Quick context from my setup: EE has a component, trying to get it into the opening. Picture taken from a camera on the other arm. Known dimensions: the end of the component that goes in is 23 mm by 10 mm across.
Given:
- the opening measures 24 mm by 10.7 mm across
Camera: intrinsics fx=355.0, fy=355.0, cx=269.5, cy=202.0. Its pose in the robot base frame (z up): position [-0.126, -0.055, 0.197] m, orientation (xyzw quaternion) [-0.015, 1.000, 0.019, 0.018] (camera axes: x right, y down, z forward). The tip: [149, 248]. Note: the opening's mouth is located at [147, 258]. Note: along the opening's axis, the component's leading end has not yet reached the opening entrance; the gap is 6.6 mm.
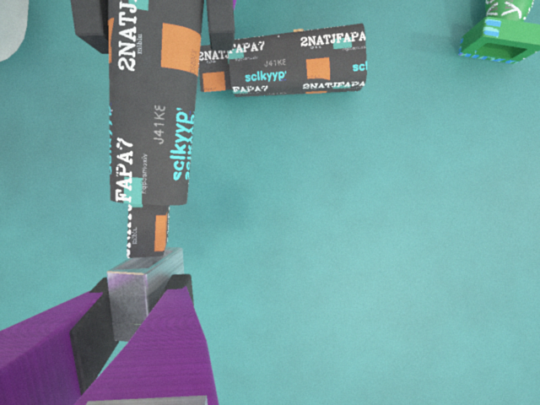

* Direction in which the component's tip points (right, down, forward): [-0.09, 0.99, 0.14]
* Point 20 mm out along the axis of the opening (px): [142, 202]

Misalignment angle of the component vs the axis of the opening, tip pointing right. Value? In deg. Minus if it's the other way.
-7

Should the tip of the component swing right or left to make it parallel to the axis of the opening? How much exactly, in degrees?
7 degrees right
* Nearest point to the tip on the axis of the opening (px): [146, 239]

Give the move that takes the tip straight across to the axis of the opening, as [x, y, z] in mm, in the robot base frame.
[4.8, -1.1, -9.4]

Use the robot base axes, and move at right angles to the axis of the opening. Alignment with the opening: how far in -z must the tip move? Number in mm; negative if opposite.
9.4
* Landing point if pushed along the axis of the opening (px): [151, 267]
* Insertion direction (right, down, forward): [0.02, 0.98, 0.18]

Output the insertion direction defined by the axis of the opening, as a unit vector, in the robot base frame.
[-0.05, 0.99, -0.14]

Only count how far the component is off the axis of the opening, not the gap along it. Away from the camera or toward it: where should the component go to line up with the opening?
Away from it
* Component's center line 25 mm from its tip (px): [153, 170]

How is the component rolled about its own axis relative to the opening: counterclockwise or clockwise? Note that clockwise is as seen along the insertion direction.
Counterclockwise
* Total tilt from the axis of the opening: 7 degrees
